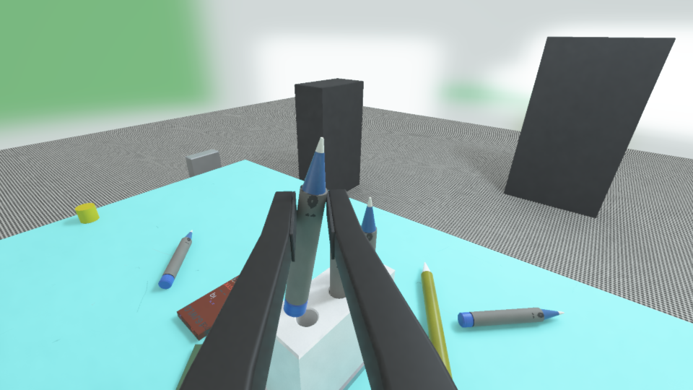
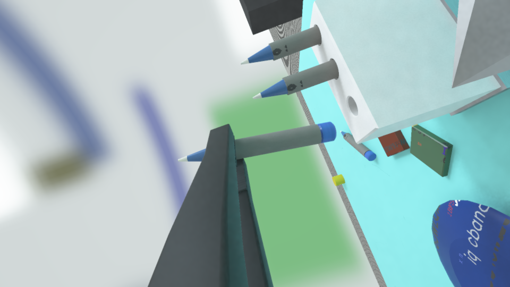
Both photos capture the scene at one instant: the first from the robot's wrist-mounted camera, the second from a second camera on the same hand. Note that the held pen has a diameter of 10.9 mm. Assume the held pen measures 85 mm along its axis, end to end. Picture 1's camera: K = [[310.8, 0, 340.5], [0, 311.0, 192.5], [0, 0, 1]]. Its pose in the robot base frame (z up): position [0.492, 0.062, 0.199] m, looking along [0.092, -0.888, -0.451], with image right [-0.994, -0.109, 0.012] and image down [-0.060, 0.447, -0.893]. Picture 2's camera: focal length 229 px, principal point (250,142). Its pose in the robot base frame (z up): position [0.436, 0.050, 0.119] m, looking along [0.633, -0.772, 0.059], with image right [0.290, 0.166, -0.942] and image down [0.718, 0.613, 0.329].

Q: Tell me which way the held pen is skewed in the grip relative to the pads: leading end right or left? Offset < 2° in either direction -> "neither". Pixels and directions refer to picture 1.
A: Left
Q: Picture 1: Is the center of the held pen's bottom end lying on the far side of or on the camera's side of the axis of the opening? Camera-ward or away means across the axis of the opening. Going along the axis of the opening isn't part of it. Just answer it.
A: Camera's side
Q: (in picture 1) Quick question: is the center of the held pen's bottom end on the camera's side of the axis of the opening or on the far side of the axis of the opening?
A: Camera's side
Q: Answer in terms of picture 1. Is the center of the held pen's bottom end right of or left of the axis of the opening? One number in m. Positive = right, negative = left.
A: -0.0059
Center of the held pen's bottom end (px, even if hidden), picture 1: (294,309)
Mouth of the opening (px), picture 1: (306,317)
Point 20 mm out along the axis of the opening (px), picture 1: (305,288)
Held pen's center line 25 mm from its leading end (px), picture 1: (301,268)
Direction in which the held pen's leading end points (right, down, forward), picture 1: [-0.18, 0.88, 0.43]
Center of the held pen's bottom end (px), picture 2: (333,130)
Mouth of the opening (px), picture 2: (352,106)
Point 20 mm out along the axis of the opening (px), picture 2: (318,118)
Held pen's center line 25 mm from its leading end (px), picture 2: (288,139)
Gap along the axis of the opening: 0.0163 m
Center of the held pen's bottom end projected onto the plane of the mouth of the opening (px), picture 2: (361,121)
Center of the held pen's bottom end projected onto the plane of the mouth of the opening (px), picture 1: (296,333)
